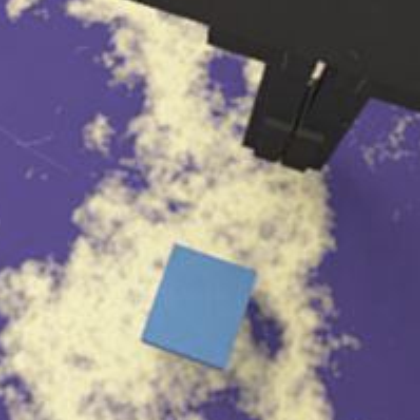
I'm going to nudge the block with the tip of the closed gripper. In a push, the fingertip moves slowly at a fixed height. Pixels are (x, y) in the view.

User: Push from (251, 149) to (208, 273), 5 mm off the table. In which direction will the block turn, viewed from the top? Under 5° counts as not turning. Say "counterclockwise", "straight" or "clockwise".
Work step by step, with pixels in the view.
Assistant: In the view, it goes mostly down.
The center of mass is at (198, 307).
The push's line passes through the center of mass.
Pushing down, through the center of mass, slides it with almost no turn.
Answer: straight
